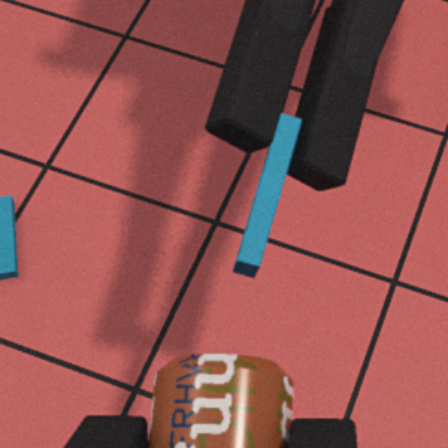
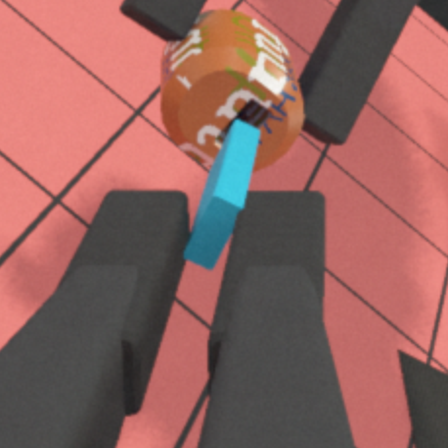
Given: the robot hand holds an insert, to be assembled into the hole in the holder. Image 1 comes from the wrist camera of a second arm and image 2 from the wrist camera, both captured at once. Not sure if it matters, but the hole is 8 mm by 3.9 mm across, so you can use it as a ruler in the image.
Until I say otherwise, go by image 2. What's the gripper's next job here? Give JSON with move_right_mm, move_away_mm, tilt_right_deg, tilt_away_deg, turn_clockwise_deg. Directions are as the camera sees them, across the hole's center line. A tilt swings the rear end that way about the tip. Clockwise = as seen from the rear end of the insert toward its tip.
{"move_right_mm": 1.5, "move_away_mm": 4.0, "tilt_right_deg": 8, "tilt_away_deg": 9, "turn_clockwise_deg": 14}

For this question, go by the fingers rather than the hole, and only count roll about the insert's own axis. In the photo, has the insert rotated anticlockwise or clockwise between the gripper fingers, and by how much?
It has rotated 27.0° clockwise between the fingers.

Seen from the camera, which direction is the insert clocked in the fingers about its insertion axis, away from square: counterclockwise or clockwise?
clockwise
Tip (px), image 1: (245, 269)
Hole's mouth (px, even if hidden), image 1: (213, 363)
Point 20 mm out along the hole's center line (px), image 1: (224, 232)
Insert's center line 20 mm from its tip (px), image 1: (280, 148)
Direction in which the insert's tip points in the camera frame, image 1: [-0.25, 0.92, -0.29]
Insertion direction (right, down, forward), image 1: [-0.04, 0.95, -0.32]
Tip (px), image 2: (234, 151)
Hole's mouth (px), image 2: (243, 127)
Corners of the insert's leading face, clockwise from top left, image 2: (235, 118), (261, 131), (234, 184), (208, 172)
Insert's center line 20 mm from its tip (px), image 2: (216, 217)
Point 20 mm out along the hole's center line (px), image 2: (254, 205)
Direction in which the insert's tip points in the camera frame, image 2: [0.04, -0.20, 0.98]
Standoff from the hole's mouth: 14 mm
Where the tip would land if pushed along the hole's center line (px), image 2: (228, 102)
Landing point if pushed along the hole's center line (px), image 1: (239, 361)

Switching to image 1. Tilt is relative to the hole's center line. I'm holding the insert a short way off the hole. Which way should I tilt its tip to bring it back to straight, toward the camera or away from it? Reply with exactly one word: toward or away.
toward

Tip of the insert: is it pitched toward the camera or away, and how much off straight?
Away, 2.5°
